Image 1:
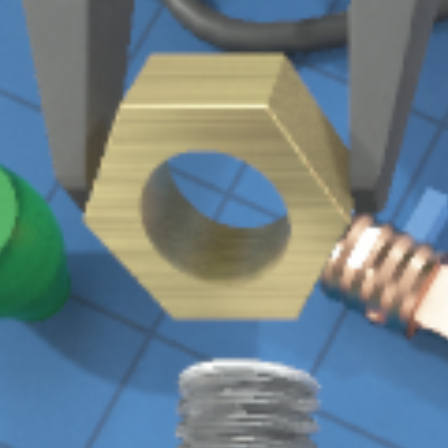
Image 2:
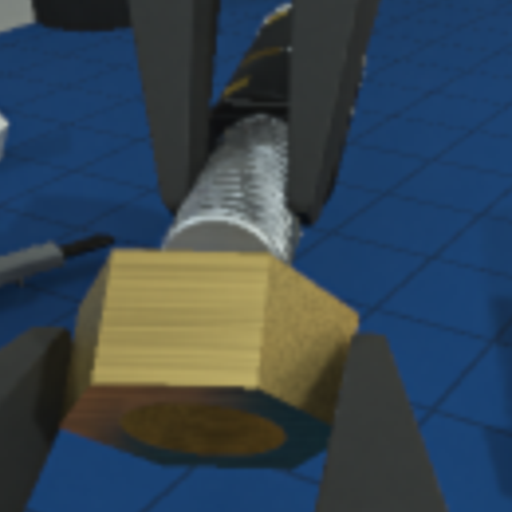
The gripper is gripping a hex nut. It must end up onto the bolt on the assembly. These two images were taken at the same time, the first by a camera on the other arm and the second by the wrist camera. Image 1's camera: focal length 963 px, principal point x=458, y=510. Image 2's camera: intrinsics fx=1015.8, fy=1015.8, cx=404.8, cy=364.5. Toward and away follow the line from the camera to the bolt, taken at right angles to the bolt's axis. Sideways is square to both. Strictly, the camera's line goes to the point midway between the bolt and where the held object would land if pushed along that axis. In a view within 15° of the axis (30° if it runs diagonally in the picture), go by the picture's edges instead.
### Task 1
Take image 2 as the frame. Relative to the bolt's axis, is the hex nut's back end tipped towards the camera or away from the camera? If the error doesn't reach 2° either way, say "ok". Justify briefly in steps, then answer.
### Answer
Leading end at x=218, y=308
10 mm back along its center line: x=209, y=379
If it were straight, that would be at x=202, y=348
The difference has a component of 34.1 px away from the camera
At about 6.52 px/mm, that's 34.1 / 6.52 = 5.2 mm
Its back end leans asin(5.2 / 10) = 31° that way, so its leading end points towards the camera
Answer: Away

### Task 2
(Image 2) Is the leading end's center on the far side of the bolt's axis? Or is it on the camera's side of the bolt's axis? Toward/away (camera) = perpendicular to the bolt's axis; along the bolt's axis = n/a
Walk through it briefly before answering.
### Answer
Image 2: leading end at x=218, y=308, bolt at x=220, y=274
Image 1: leading end at x=215, y=222, bolt at x=250, y=380
Let g be the gap along the axis, d the offset away from image 2's camera, and s the offset to the right in image 2
s ≈ 1.4 mm
In image 2 it looks 4.3 mm out along the axis: 0.5 g + 0.86 d - 0.01 s = 4.3
In image 1 it looks 21.3 mm out along the axis: 0.96 g - 0.23 d - 0.18 s = 21.3
Solving: g = 20.8 mm, d = -7.1 mm
Answer: Camera's side

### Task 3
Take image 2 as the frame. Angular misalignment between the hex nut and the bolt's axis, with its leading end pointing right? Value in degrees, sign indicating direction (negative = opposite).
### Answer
-13
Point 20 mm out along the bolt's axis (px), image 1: x=255, y=246
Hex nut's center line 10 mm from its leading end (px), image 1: x=228, y=187
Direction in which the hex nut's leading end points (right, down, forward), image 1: [0.00, 0.71, -0.70]
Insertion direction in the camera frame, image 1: [0.00, 0.99, -0.17]
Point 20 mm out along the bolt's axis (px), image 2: x=192, y=342
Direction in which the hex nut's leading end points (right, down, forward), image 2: [0.04, -0.92, 0.38]
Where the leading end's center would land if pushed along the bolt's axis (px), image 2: x=245, y=239
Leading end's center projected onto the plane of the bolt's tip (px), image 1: x=209, y=367

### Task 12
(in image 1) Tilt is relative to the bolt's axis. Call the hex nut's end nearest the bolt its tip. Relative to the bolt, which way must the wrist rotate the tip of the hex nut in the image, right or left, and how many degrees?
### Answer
Right, 8 degrees

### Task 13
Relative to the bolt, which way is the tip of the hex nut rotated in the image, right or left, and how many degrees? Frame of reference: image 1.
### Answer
Left, 8 degrees

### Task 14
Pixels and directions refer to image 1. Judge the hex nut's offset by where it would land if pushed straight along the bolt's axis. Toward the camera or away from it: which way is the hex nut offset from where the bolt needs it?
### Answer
Toward
